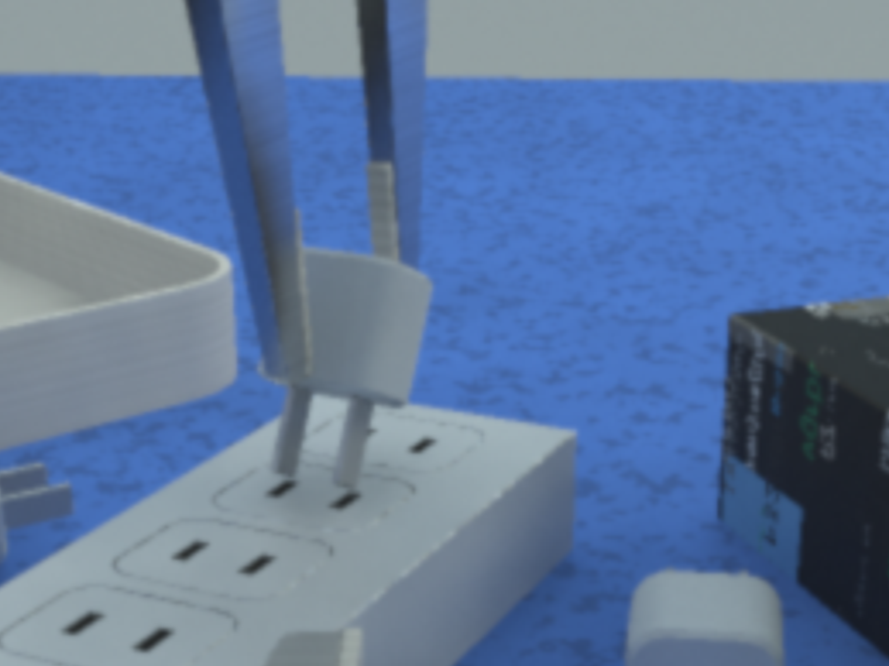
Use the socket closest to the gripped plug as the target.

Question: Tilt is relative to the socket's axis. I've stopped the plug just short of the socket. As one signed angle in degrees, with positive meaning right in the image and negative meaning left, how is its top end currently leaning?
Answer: 14°
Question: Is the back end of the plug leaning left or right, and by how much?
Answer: Right, 14°
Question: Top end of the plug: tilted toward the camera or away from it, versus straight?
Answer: Away
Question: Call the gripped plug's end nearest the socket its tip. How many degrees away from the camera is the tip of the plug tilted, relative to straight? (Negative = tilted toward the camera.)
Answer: -24°
